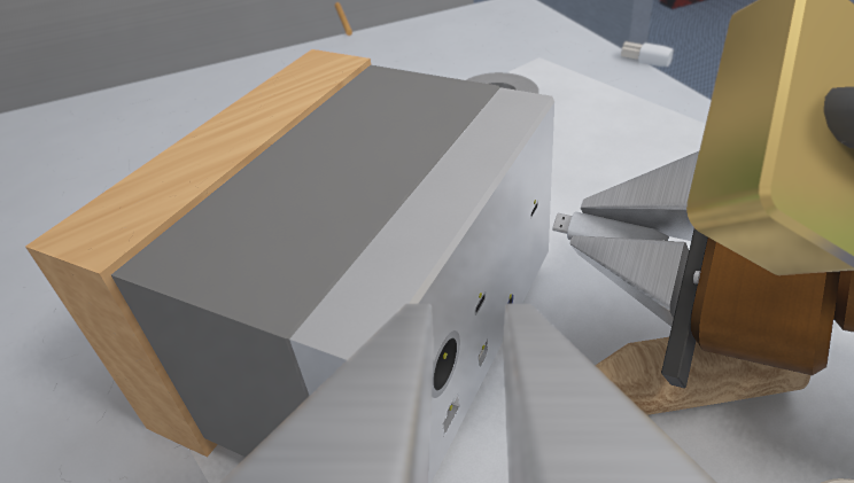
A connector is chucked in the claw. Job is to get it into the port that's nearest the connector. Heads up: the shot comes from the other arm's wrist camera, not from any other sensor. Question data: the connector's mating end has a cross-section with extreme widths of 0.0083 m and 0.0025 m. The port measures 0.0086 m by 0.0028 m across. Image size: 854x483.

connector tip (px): (555, 221)
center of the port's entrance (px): (534, 209)
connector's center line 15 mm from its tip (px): (589, 229)
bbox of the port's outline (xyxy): [530, 202, 537, 216]
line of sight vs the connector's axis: 78 deg
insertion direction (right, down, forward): [-0.91, -0.22, 0.35]
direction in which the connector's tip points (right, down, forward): [-0.91, -0.22, 0.35]
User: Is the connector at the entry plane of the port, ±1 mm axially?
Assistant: no
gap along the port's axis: 0.0094 m
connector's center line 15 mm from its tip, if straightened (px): (589, 229)
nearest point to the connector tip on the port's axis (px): (555, 214)
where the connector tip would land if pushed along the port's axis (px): (534, 216)
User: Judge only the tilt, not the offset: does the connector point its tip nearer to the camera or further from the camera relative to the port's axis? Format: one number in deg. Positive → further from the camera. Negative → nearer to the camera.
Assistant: 0
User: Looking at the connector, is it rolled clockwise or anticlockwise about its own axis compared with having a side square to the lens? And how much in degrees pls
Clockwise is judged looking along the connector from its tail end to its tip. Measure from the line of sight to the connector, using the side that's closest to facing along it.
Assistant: Hard to tell from this view: somewhere between 35 deg clockwise and 7 deg clockwise. A closer look or another angle would help.
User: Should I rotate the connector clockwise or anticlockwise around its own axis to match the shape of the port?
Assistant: clockwise
